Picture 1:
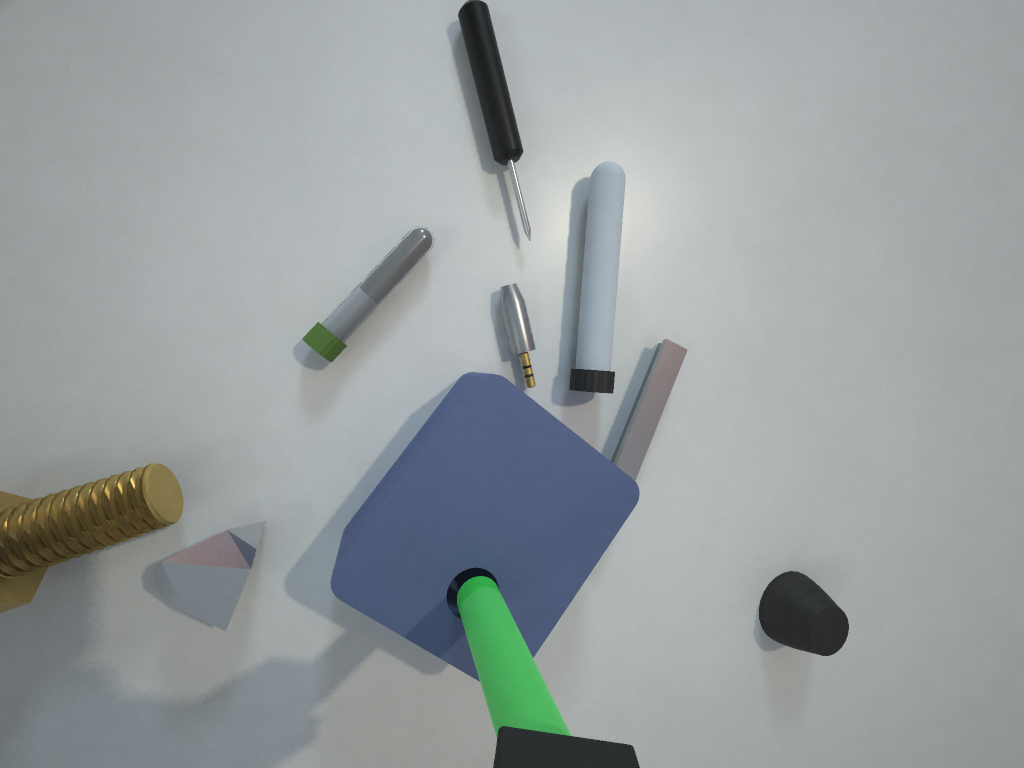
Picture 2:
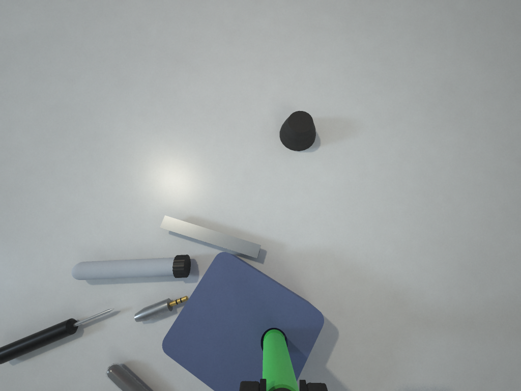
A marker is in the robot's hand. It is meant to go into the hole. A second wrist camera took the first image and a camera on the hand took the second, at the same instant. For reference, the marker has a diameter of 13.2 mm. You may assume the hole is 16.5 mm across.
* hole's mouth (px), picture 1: (473, 593)
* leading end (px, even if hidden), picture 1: (477, 595)
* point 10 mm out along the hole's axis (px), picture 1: (479, 610)
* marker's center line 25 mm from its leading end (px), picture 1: (496, 643)
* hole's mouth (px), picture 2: (274, 342)
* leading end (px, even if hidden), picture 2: (274, 341)
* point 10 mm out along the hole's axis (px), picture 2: (274, 348)
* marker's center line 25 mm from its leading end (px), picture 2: (276, 356)
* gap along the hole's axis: 1.1 mm
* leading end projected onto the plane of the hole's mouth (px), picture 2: (274, 340)
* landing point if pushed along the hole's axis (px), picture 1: (476, 593)
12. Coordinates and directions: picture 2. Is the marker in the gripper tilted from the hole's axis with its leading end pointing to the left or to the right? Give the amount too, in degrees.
0 deg
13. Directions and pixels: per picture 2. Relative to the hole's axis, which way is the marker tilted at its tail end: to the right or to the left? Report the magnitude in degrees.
0 deg
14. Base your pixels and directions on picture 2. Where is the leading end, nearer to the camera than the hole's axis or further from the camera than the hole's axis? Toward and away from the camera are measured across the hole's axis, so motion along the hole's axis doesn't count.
nearer
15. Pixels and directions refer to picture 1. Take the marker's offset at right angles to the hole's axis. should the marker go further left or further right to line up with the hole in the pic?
further left
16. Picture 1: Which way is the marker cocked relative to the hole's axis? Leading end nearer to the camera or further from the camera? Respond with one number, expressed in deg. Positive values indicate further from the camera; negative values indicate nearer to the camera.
0
